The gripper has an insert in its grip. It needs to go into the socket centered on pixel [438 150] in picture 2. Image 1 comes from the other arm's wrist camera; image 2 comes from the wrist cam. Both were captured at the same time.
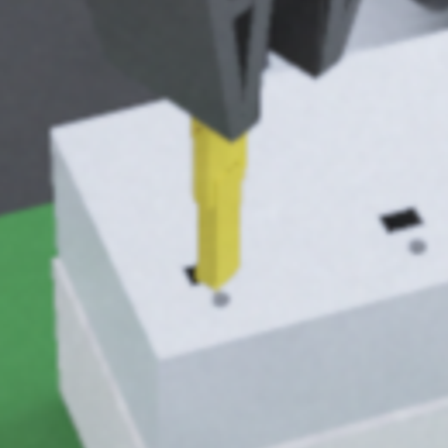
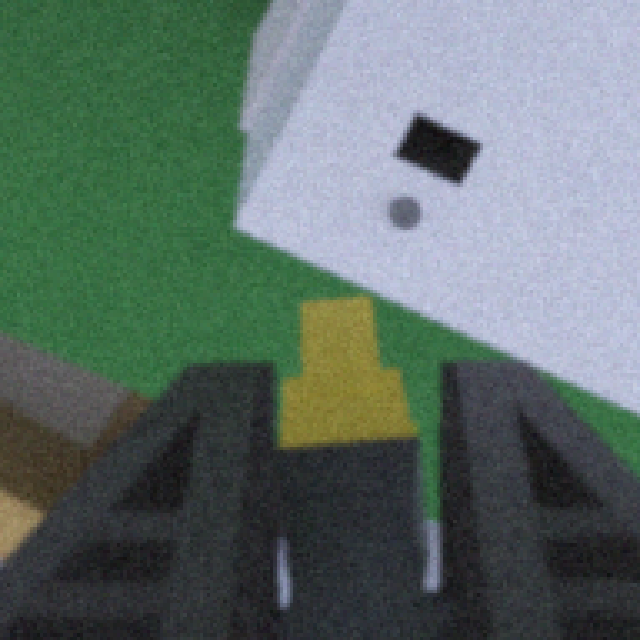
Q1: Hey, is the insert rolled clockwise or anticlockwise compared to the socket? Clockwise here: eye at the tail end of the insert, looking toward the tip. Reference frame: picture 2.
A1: Anticlockwise

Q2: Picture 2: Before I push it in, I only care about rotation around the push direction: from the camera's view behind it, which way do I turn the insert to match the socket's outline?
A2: Clockwise

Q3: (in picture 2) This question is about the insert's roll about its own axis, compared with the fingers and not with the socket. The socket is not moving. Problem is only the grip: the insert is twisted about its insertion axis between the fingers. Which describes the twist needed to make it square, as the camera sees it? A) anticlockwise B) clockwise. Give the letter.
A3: B

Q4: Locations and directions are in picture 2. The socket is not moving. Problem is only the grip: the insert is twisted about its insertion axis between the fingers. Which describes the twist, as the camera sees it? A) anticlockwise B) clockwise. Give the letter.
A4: A

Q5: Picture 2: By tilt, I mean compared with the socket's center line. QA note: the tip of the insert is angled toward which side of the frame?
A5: Left

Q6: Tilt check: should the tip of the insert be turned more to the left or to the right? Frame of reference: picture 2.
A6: right

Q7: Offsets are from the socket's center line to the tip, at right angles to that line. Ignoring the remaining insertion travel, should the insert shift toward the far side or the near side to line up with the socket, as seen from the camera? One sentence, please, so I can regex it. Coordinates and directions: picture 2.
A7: It should shift toward the near side.

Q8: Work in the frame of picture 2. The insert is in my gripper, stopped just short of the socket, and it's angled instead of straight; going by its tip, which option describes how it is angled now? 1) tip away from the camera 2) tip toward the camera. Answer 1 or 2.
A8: 1

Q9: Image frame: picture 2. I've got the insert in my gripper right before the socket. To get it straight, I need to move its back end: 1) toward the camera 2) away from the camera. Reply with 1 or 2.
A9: 2

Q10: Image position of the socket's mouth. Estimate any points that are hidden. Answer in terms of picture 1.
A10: (206, 272)

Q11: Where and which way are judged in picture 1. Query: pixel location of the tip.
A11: (218, 279)

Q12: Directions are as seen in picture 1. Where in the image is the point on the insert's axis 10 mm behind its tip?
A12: (219, 203)

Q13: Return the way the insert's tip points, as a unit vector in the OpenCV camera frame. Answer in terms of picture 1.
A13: [0.02, 0.60, 0.80]

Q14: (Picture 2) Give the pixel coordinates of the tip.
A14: (337, 315)

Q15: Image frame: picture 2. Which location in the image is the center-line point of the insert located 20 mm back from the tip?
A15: (348, 456)

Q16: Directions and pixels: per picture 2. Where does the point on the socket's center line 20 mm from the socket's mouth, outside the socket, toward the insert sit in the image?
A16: (454, 272)

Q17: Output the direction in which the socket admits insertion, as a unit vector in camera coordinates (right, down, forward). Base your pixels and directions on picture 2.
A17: [0.00, -0.40, 0.92]

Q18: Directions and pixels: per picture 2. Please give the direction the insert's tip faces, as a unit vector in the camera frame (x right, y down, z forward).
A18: [-0.03, -0.35, 0.94]

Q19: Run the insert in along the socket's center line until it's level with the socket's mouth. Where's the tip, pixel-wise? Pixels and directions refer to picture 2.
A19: (338, 261)

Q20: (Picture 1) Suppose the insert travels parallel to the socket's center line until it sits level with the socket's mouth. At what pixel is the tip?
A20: (216, 337)
